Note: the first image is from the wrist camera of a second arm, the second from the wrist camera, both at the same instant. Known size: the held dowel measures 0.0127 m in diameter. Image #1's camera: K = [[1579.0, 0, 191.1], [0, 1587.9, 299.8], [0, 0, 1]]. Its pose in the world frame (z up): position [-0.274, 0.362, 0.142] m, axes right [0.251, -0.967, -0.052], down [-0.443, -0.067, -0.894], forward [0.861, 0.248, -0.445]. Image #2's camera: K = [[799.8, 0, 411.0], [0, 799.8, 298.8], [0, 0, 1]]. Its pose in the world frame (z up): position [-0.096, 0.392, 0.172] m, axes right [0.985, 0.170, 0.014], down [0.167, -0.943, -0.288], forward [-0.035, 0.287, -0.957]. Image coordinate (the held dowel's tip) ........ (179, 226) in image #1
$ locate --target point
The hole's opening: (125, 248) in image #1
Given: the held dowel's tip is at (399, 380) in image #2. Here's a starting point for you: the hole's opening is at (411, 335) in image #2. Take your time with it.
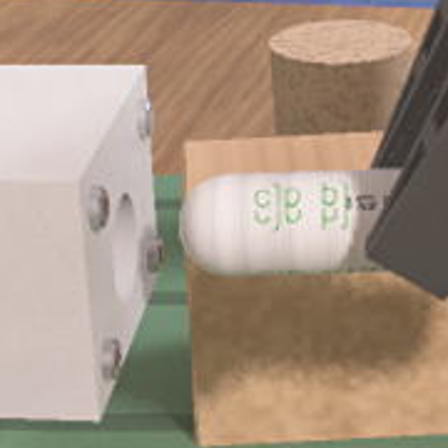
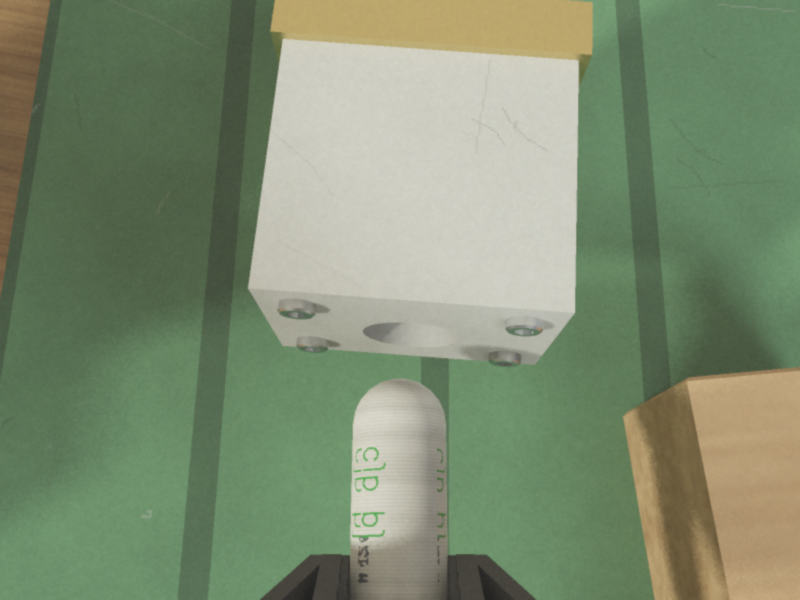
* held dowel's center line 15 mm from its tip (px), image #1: (299, 223)
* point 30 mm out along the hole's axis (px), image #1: (360, 253)
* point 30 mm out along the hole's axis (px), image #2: (394, 549)
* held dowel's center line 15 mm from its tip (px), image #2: (399, 491)
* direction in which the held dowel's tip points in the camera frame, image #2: [0.00, -0.95, 0.30]
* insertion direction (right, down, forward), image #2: [0.07, -0.95, 0.29]
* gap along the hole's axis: 7.5 mm
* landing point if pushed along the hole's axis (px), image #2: (403, 328)
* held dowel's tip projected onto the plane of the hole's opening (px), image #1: (121, 225)

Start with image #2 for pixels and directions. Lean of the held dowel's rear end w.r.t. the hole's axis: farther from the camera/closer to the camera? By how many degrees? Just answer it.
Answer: 1° closer

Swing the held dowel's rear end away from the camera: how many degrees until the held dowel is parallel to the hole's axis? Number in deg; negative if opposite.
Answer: 1

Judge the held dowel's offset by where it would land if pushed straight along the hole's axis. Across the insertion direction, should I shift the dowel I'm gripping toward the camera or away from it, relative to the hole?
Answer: I should shift it away from the camera.

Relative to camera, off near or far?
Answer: Near

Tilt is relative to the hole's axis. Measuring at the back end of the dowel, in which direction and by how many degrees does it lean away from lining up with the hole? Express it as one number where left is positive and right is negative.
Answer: -4°

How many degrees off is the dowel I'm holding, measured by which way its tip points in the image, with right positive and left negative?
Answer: -4°
